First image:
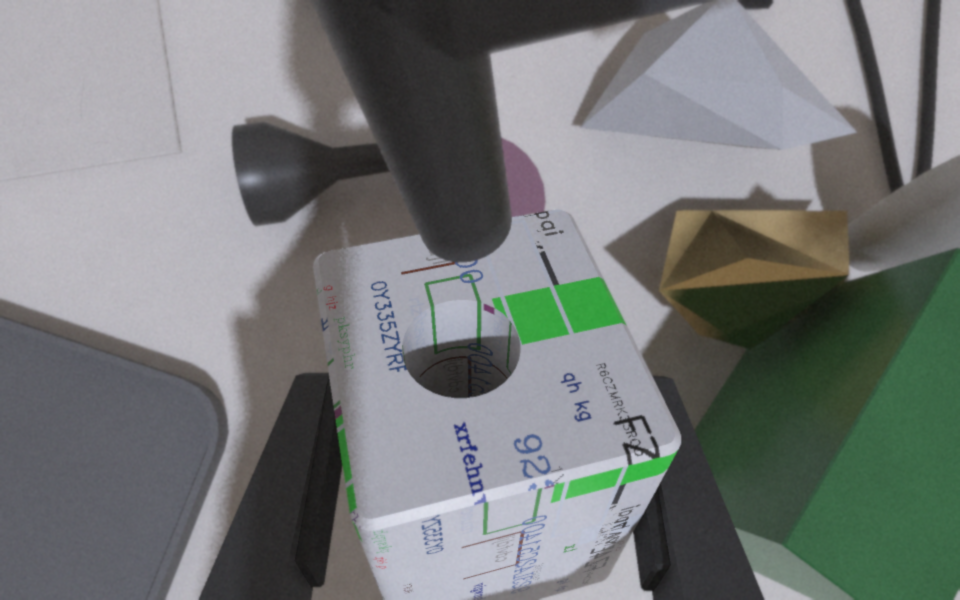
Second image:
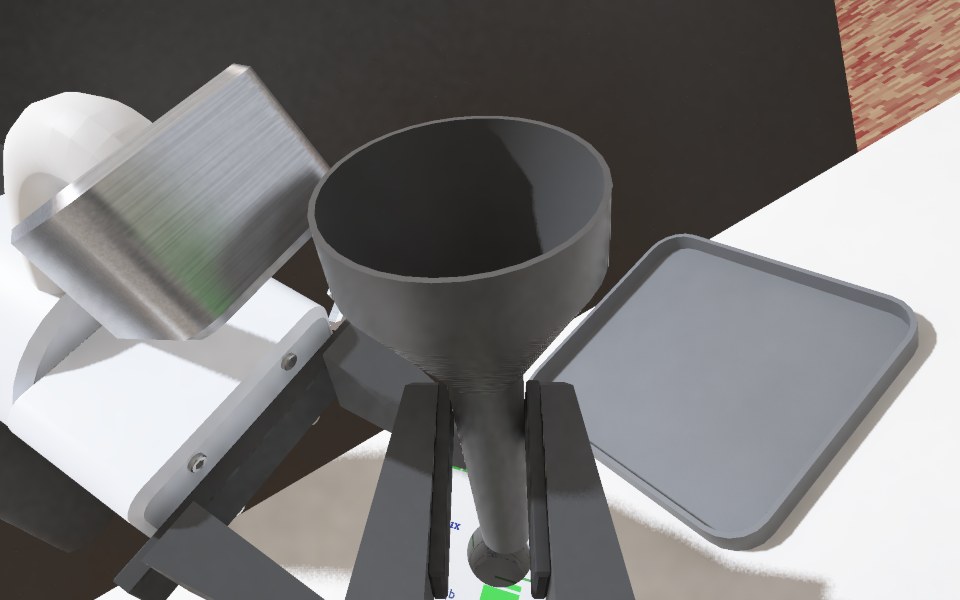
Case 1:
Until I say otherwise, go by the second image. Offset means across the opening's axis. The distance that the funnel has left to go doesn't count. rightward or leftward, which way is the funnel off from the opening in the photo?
rightward
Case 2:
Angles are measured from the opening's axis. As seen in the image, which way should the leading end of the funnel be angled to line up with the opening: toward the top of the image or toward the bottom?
top
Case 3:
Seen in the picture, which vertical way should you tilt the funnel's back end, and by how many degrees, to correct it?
Down, 13°
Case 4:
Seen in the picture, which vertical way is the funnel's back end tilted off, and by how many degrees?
Up, 13°
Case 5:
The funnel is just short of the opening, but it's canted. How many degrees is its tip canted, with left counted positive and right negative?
-5°
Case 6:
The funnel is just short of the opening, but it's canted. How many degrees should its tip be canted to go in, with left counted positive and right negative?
+5°
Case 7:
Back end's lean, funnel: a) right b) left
b
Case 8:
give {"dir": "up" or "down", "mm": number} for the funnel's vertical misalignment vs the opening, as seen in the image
{"dir": "down", "mm": 1.3}
